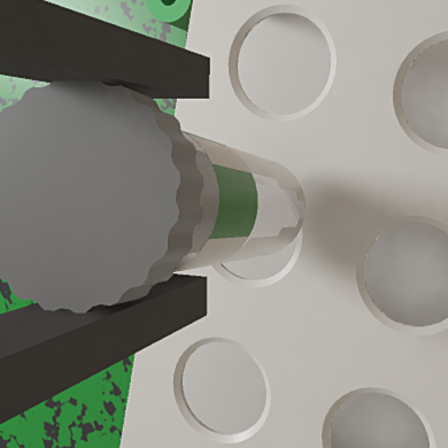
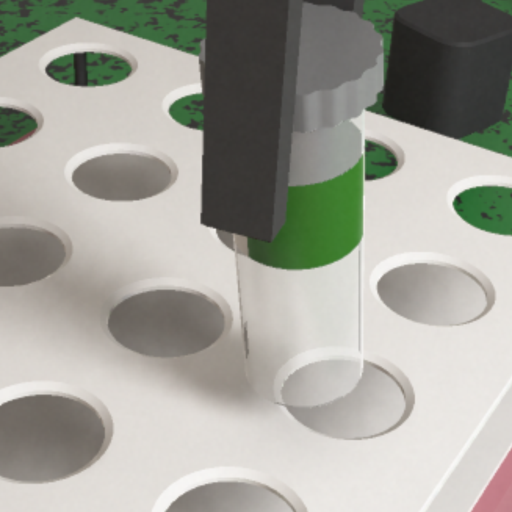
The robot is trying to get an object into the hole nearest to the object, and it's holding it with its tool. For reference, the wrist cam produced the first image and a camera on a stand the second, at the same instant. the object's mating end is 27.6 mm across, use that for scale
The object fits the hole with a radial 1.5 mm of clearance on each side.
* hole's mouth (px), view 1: [249, 232]
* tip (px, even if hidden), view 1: [259, 207]
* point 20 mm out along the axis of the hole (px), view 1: [219, 241]
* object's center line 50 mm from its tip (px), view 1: [178, 201]
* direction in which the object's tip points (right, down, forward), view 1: [0.20, 0.05, 0.98]
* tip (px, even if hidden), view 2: [304, 368]
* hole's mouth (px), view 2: [344, 391]
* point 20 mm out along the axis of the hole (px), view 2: [352, 326]
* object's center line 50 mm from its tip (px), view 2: [296, 193]
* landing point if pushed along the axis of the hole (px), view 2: [300, 404]
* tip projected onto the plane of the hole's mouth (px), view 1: [274, 204]
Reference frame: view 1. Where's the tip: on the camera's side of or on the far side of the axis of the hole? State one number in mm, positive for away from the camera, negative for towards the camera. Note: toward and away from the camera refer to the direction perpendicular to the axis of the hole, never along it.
-10
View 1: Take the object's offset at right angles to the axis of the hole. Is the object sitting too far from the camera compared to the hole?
No
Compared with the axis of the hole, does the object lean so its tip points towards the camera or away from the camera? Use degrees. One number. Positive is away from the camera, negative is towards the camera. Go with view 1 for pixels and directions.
6
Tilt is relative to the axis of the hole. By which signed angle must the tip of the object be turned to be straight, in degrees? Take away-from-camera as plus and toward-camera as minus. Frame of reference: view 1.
-6°
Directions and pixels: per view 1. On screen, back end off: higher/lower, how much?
Higher, 5°
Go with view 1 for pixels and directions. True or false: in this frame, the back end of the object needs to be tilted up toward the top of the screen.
False
